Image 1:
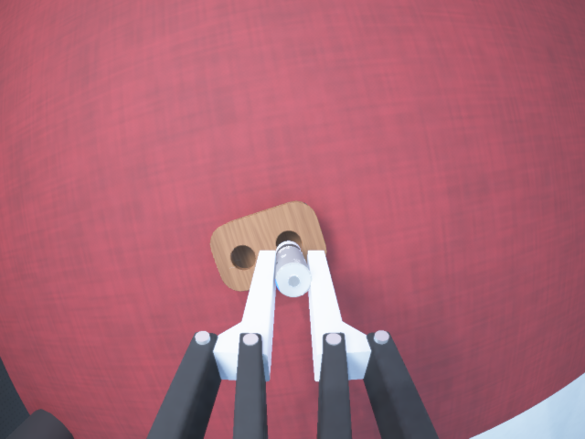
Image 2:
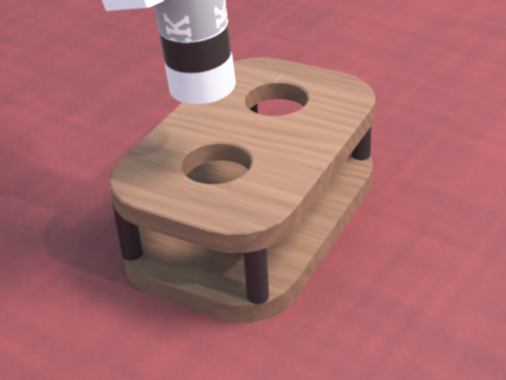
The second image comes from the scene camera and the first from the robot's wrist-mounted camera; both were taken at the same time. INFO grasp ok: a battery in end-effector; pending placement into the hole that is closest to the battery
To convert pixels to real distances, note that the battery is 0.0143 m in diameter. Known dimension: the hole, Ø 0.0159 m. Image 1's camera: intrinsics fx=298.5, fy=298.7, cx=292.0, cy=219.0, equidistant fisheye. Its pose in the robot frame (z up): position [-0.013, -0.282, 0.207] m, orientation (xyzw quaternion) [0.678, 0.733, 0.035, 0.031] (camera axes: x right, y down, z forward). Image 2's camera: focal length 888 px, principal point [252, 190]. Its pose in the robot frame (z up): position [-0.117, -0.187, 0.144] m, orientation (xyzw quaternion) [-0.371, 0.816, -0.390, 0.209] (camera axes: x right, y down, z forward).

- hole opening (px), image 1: [288, 243]
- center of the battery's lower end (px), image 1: [288, 253]
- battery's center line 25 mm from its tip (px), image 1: [290, 264]
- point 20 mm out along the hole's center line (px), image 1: [288, 250]
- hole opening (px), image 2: [216, 161]
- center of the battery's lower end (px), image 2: [202, 87]
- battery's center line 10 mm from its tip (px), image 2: [196, 46]
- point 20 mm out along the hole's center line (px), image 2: [208, 86]
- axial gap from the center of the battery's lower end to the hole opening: 18.9 mm
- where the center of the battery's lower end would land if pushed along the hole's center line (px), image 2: [209, 158]
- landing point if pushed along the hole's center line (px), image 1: [288, 247]
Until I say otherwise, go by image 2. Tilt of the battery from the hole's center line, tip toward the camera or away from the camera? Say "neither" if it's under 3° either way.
neither
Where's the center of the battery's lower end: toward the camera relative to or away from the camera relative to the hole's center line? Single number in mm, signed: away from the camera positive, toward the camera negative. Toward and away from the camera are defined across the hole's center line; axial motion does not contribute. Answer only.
1.7
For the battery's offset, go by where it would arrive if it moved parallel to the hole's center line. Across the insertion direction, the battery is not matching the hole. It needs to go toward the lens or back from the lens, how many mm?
Toward the lens, 1.7 mm.
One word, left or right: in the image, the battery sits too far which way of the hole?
left
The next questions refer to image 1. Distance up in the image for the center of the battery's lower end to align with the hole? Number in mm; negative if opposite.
2.2
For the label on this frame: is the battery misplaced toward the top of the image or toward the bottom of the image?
Bottom
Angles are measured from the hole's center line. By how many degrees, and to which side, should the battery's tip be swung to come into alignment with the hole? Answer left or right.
3 degrees, right
